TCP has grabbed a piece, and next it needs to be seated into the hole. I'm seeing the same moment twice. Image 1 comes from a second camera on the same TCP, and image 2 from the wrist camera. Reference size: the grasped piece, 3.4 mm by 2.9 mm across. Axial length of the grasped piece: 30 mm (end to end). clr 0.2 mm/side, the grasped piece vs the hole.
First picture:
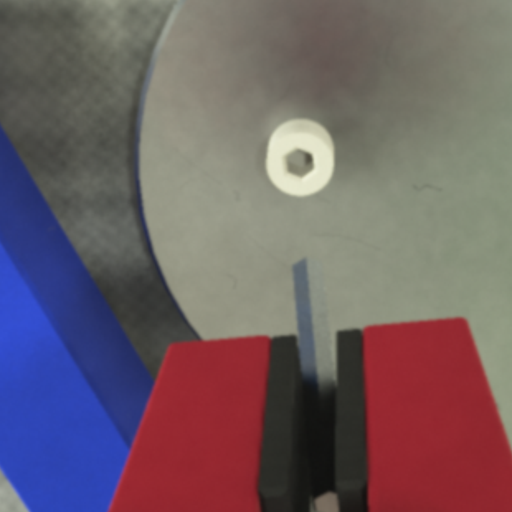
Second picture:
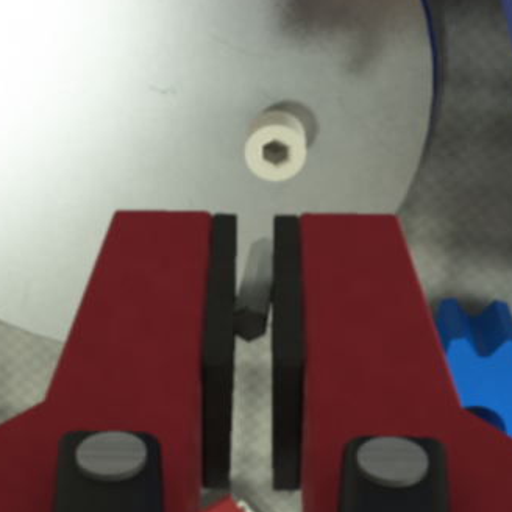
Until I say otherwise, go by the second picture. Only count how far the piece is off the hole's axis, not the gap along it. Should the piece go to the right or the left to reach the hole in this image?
The right
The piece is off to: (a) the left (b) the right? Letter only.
a
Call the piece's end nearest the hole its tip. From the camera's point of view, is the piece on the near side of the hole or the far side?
The near side.
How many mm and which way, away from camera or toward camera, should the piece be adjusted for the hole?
1 mm away from the camera.
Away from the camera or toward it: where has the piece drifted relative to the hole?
Toward it
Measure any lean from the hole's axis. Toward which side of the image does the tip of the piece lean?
Right
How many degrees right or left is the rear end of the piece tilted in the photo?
2° left.
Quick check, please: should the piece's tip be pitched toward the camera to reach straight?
Yes
